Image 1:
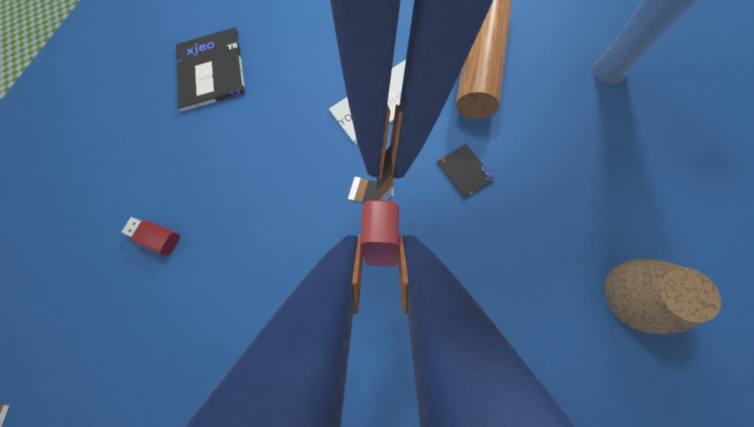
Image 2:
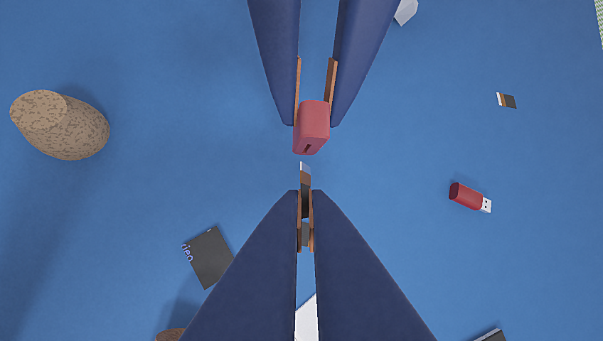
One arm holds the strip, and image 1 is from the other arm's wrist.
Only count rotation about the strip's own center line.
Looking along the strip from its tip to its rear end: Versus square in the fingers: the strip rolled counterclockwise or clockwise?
Clockwise
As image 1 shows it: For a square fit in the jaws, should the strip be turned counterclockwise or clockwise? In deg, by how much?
15° counterclockwise
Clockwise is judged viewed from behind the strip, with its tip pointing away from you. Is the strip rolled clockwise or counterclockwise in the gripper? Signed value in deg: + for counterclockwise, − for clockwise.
15
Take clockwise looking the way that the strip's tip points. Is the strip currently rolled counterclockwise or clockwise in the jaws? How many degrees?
15° counterclockwise
